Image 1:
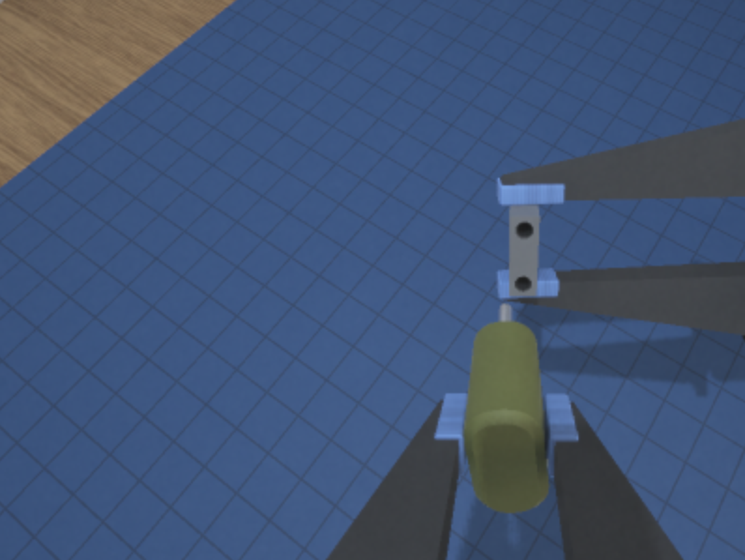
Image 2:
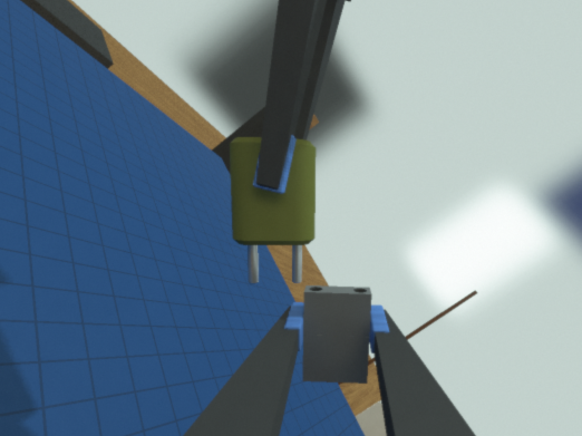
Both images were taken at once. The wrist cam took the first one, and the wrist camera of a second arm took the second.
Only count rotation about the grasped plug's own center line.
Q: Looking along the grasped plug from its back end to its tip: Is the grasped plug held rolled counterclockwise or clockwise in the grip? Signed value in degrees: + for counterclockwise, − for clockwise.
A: +7
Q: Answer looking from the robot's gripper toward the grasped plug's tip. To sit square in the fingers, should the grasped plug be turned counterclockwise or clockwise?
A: Clockwise
